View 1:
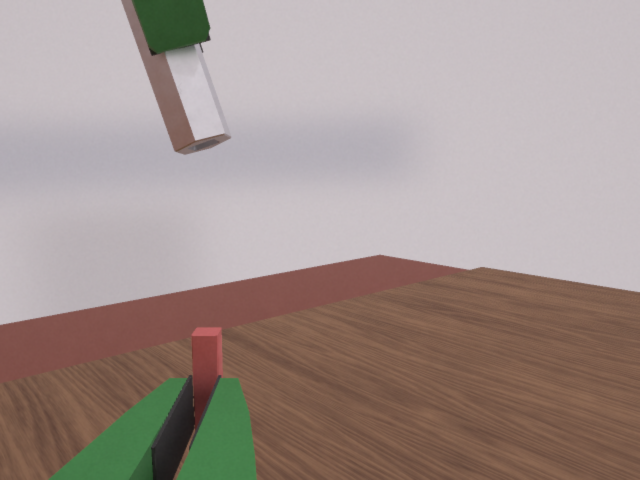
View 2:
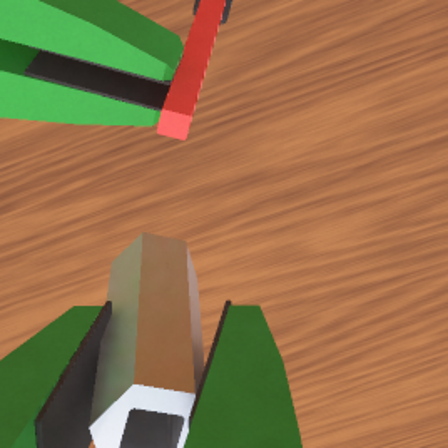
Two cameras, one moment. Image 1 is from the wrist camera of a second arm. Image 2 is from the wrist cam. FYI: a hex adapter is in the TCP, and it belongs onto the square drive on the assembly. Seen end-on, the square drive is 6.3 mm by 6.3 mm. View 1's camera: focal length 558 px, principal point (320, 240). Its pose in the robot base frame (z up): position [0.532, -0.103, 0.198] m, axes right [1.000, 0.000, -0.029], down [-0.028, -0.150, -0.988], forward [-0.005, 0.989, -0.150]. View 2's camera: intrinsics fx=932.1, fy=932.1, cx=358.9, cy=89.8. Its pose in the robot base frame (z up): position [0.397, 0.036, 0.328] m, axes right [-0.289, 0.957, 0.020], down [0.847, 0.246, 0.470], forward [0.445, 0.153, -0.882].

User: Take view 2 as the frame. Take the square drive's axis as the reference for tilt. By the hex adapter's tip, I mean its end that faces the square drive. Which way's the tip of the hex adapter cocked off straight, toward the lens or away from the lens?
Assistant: Away

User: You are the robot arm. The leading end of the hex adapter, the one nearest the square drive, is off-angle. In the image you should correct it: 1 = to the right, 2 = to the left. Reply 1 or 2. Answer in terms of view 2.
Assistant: 1

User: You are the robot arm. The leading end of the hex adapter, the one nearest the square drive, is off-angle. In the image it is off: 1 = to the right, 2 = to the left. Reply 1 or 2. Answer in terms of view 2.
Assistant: 2

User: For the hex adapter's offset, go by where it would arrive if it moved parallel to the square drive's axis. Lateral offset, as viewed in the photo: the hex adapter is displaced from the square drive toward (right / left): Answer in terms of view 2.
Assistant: Right

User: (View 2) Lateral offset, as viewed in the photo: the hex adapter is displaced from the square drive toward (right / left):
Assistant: Right

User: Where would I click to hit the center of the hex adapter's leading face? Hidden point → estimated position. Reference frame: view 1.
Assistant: (204, 145)

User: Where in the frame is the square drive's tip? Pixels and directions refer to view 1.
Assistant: (206, 331)

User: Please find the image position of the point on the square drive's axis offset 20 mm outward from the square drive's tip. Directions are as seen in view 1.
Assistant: (204, 251)

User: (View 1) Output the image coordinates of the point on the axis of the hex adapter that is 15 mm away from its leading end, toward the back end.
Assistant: (183, 85)

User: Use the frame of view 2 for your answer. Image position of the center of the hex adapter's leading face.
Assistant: (155, 270)

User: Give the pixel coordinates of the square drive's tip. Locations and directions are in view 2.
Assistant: (173, 124)

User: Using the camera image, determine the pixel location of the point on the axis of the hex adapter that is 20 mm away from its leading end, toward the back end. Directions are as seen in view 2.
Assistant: (153, 323)

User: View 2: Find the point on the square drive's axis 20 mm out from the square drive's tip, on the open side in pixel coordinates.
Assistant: (156, 179)

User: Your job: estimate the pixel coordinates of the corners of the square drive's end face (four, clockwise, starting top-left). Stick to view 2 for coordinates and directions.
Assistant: (162, 108), (191, 116), (185, 140), (156, 133)

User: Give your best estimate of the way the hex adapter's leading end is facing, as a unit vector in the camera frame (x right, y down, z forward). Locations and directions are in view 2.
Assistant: [-0.20, -0.22, 0.96]

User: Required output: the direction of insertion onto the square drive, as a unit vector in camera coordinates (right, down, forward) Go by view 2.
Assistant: [0.00, -0.49, 0.87]

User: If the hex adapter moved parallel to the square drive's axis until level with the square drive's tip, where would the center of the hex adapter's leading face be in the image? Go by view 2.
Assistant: (194, 129)

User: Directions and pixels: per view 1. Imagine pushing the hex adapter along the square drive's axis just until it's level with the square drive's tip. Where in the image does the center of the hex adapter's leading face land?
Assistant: (210, 325)

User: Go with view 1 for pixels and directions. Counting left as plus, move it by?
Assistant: 0.9 mm

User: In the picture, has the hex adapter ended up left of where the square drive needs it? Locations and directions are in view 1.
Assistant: No
